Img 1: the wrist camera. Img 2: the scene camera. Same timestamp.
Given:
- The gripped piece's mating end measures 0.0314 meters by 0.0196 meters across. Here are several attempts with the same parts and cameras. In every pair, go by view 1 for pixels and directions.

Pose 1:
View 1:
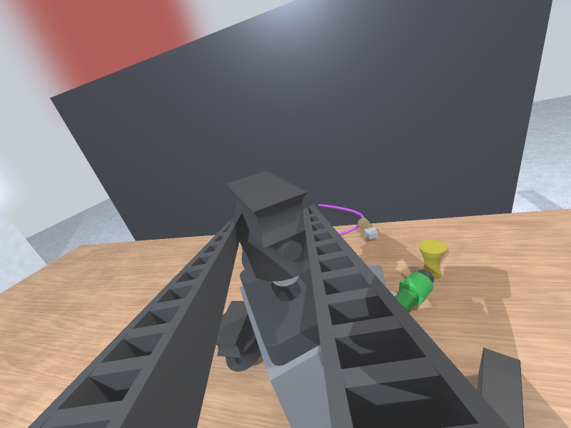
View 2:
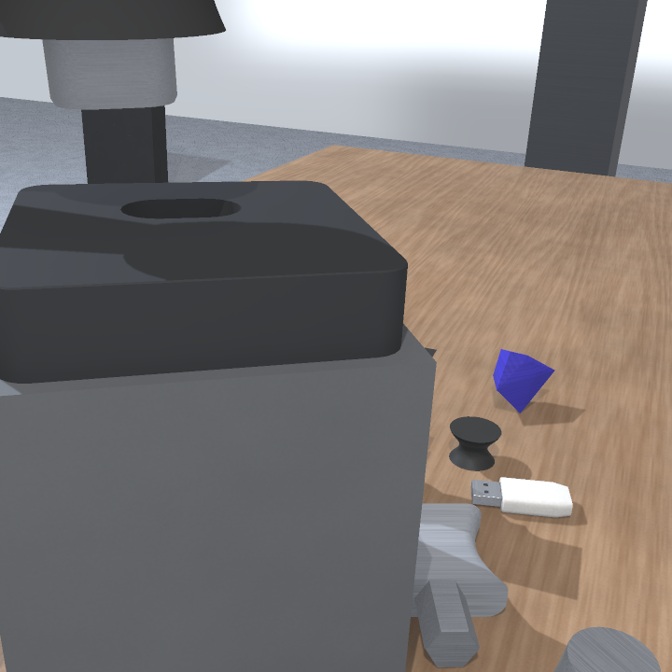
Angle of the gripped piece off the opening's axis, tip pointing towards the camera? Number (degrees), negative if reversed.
-2
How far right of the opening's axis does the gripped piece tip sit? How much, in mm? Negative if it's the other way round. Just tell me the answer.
1
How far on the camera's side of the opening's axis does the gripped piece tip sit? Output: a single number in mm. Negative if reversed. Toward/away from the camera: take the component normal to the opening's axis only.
16
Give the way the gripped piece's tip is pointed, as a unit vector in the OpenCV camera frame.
[0.19, 0.88, 0.45]

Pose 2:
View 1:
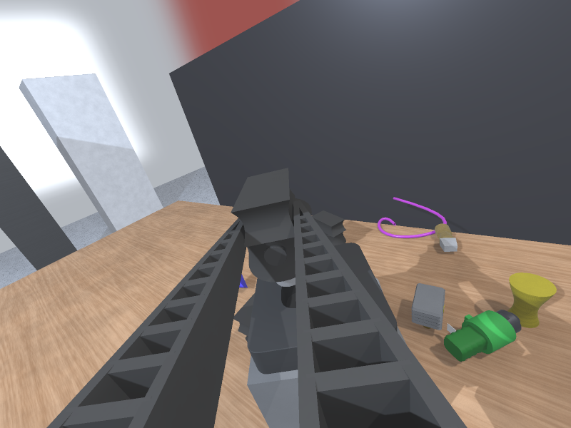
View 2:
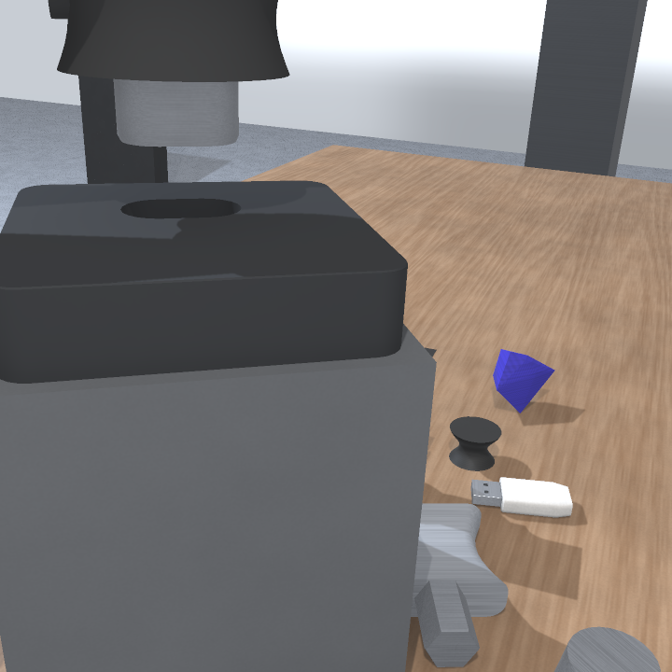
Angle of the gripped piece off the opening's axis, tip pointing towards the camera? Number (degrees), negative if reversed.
0
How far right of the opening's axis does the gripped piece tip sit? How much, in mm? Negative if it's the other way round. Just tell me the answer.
0
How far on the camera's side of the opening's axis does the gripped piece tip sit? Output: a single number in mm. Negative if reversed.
0
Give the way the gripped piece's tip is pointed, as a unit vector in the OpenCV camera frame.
[0.23, 0.88, 0.42]

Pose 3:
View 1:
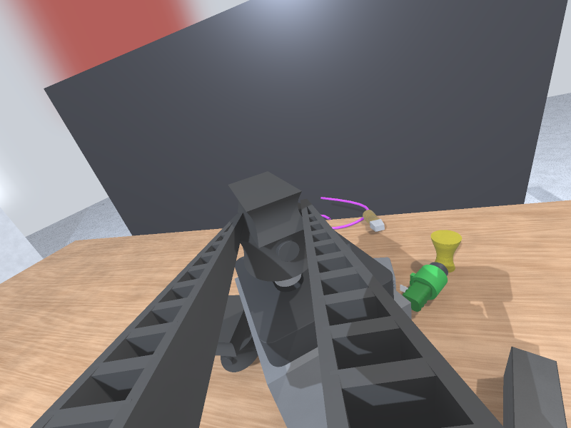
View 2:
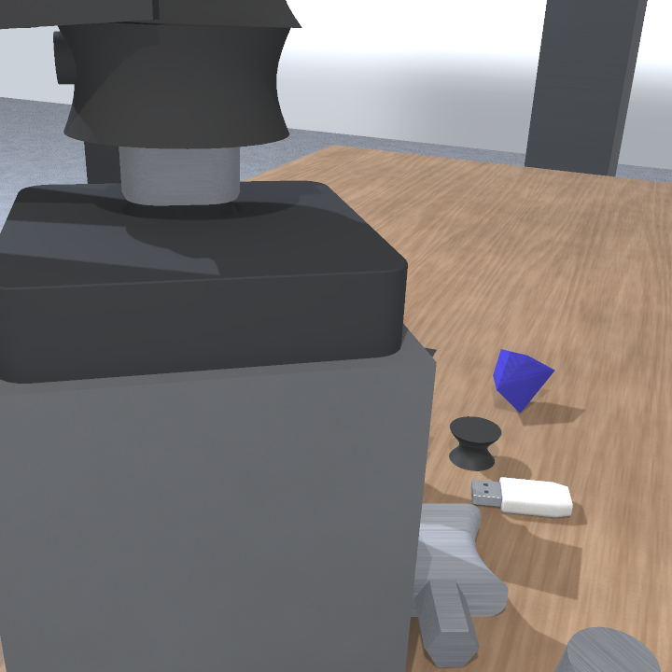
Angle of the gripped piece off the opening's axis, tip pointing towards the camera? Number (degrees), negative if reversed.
0
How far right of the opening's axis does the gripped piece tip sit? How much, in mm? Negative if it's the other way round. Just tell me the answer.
0
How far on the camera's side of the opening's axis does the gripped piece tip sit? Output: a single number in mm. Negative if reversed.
0
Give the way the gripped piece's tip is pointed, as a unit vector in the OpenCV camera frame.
[0.23, 0.88, 0.42]
